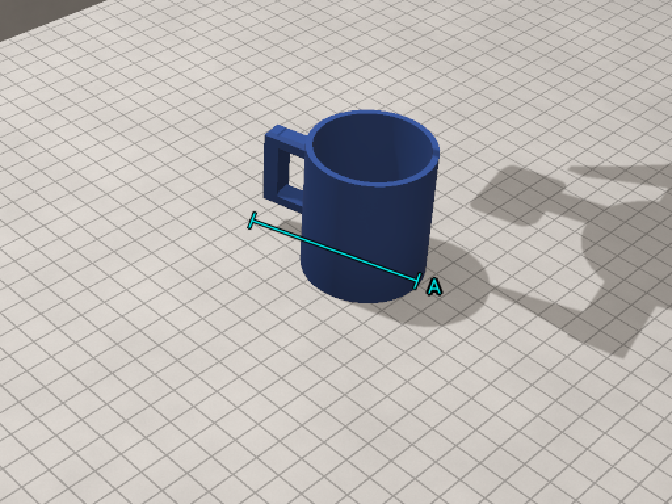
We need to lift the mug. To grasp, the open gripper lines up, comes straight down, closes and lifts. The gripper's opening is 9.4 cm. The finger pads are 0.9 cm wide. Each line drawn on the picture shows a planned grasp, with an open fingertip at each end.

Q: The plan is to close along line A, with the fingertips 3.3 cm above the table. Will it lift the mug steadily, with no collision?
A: No.
